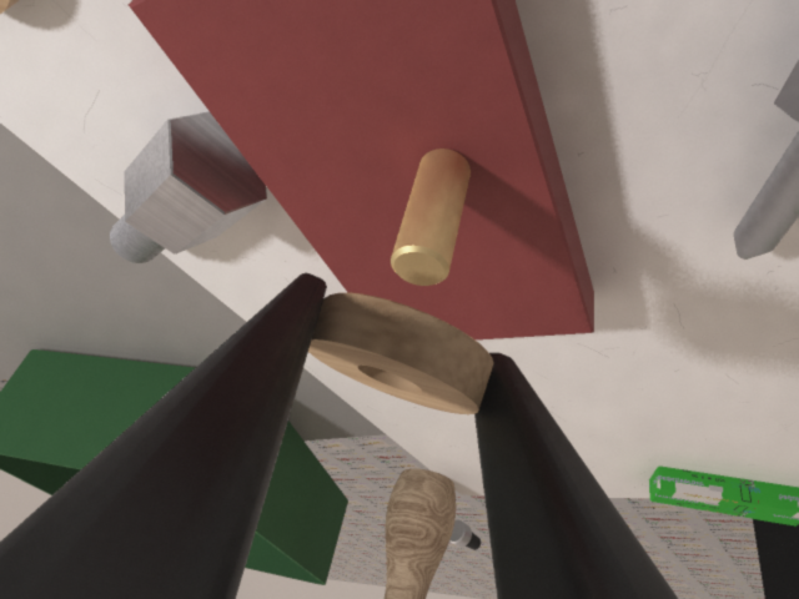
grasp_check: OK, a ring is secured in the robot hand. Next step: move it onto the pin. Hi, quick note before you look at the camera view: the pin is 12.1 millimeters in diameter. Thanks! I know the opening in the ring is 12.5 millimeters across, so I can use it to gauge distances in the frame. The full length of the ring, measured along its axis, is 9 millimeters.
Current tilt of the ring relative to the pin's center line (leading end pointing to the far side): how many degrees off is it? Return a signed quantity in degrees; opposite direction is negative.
-17

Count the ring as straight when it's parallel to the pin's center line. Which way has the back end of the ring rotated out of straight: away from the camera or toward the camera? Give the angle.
Away from the camera, 17°
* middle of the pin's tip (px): [418, 269]
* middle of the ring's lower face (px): [406, 334]
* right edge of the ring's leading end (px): [491, 366]
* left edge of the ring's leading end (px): [323, 303]
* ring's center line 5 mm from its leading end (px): [397, 359]
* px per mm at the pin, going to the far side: 3.1
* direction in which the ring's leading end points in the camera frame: [0.35, -0.88, 0.32]

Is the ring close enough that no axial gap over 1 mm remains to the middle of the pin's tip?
no
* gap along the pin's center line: 16 mm
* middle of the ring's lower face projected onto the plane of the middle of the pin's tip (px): [423, 271]
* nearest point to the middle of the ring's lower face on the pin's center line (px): [402, 332]
